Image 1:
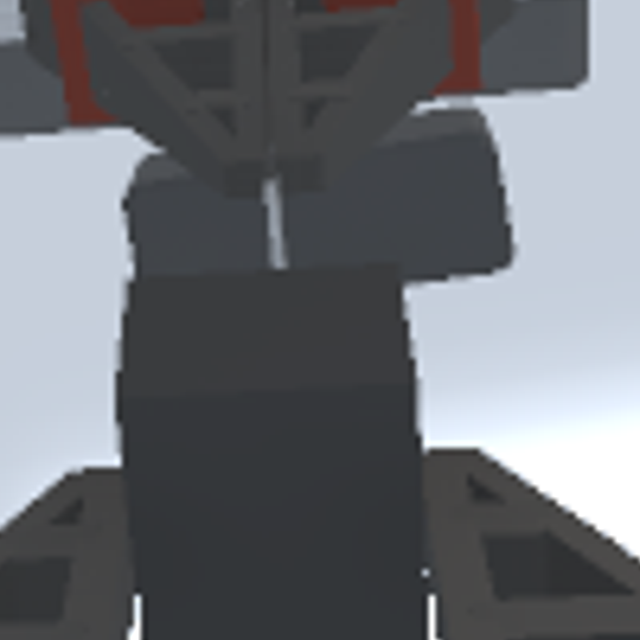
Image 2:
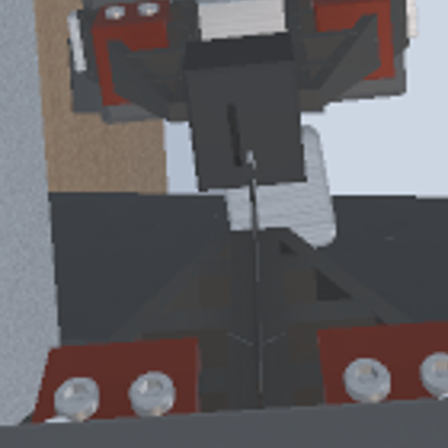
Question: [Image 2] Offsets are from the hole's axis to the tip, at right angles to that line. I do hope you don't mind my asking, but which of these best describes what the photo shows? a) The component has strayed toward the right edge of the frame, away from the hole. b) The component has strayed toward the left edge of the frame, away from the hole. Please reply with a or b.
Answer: a
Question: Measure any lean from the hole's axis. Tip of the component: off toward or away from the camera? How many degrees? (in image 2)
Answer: Away, 3°
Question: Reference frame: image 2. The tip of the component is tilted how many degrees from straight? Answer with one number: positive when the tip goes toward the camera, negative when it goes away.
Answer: -3°
